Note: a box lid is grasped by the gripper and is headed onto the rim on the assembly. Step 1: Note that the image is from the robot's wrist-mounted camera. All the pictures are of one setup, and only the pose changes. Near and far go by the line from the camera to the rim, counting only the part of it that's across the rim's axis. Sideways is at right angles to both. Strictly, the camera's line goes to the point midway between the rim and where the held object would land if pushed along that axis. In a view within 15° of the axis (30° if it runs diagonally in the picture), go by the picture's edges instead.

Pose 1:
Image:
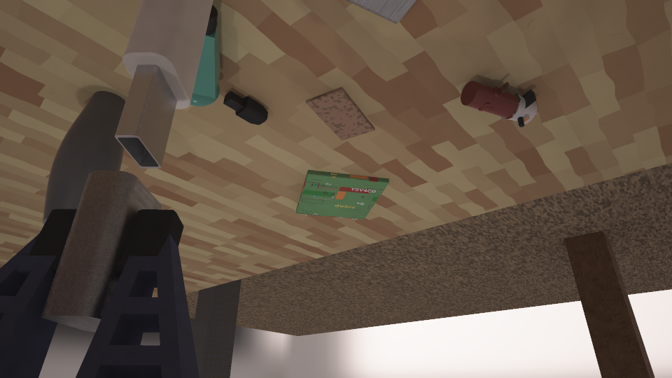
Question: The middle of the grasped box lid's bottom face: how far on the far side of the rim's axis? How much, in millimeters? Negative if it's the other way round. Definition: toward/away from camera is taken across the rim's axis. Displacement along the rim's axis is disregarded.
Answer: 0.0

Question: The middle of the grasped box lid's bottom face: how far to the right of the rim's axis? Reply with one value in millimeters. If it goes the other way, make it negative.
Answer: 0.0

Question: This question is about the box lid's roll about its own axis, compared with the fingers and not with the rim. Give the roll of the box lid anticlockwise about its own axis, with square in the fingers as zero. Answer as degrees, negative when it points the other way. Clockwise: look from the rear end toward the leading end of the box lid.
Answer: 0

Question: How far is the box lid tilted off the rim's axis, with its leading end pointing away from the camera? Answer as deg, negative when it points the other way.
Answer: 0
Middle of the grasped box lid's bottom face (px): [128, 191]
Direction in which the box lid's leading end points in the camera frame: [0.01, -0.88, 0.47]

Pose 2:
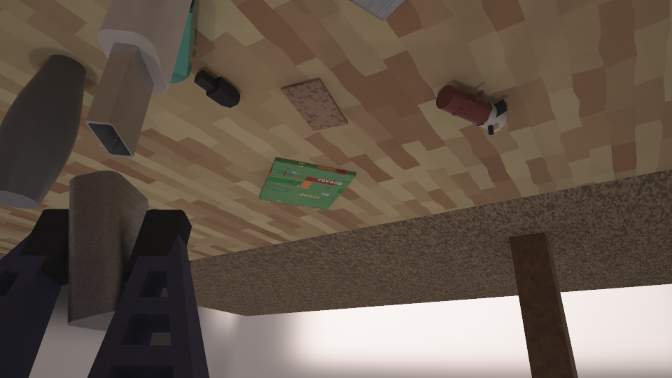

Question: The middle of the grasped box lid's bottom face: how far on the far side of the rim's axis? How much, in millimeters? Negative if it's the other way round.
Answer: 7.4

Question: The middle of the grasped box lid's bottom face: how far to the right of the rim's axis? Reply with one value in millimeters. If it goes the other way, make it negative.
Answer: 3.5

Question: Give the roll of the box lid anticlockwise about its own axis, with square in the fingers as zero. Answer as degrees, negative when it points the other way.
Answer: 0
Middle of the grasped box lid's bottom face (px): [112, 191]
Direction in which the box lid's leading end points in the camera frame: [-0.24, -0.88, 0.40]

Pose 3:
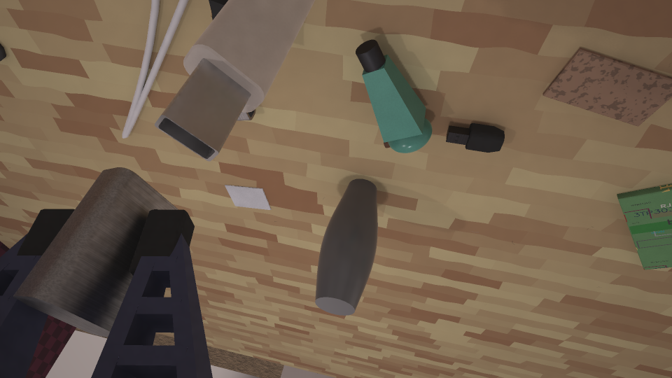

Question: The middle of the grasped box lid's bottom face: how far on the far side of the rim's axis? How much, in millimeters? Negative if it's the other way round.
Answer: 13.2

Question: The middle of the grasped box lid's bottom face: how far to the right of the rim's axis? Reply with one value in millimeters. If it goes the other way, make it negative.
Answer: -1.4

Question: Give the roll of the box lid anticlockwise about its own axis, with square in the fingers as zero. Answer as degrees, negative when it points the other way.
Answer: 25

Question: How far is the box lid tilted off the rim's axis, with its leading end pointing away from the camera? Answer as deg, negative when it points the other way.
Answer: -1
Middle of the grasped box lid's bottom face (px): [144, 194]
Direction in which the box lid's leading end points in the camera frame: [0.22, -0.78, 0.58]

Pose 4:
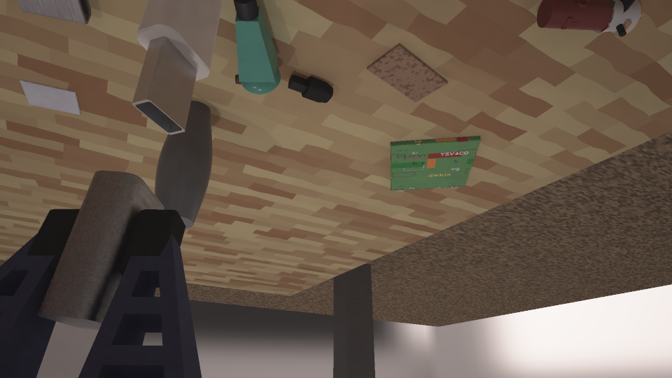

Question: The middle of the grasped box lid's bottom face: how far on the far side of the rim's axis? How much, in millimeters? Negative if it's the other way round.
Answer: -2.7

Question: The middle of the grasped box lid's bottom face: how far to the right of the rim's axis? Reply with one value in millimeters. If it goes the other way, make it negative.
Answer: -2.1

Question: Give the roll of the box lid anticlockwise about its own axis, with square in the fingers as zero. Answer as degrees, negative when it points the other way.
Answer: -3
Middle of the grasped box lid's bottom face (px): [132, 191]
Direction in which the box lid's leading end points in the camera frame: [0.08, -0.88, 0.46]

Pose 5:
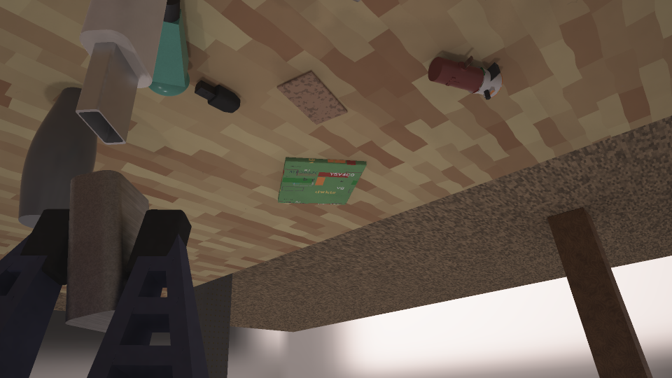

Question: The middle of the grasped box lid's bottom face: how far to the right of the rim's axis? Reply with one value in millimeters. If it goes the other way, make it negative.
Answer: 5.5

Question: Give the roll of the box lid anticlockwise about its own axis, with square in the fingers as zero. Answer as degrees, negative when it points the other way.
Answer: 0
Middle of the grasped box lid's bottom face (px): [112, 191]
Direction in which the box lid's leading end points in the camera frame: [-0.24, -0.88, 0.42]

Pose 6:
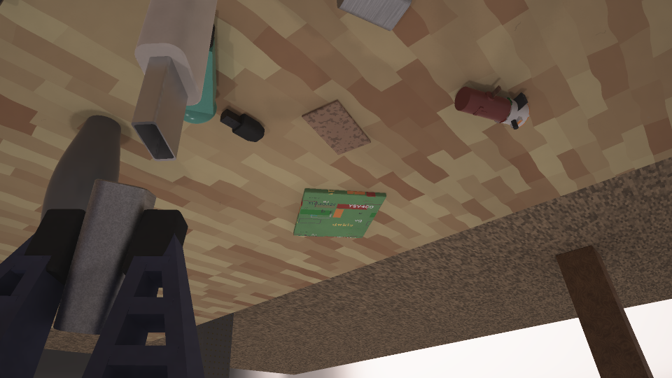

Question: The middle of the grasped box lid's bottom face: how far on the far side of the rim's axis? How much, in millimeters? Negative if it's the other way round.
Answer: 4.2

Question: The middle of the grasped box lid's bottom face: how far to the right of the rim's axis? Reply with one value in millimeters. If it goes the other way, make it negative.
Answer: -3.4

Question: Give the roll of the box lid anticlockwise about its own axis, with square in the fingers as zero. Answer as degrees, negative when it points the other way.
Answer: -17

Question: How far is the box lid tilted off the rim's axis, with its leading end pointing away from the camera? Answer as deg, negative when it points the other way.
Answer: -26
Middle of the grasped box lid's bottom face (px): [128, 188]
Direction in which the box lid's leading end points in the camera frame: [0.17, -0.97, 0.18]

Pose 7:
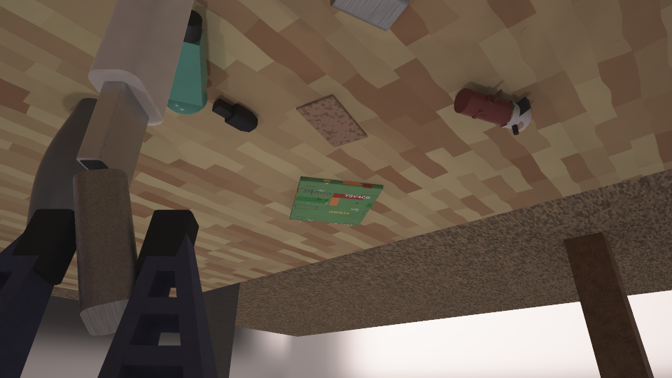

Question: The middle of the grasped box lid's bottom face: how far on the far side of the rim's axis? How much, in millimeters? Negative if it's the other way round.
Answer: 1.7

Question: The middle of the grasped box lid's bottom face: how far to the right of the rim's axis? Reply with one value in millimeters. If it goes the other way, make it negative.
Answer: 1.0

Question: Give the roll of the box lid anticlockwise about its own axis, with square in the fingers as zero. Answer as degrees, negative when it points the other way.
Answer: -21

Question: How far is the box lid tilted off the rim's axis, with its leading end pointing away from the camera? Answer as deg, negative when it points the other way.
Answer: 11
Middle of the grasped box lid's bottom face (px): [104, 192]
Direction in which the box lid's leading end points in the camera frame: [-0.33, -0.83, 0.45]

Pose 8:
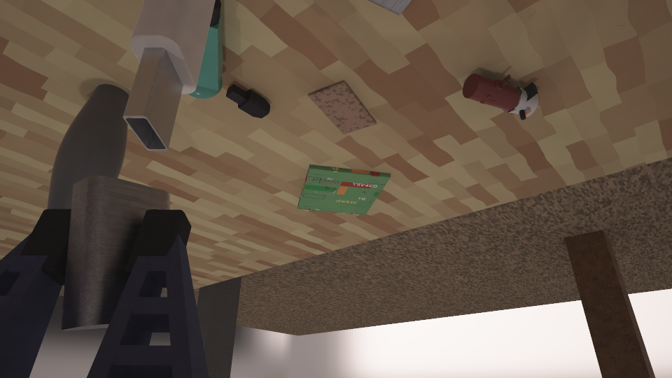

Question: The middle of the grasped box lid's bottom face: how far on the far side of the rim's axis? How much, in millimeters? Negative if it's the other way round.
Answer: 1.2

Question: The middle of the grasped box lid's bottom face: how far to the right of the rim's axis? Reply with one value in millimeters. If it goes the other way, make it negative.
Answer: -1.5

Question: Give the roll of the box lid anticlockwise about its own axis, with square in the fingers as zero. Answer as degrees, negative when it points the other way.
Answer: 29

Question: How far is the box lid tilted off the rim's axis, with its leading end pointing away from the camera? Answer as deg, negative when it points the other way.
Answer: -4
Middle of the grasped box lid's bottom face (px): [124, 189]
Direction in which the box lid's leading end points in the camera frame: [-0.12, -0.94, 0.32]
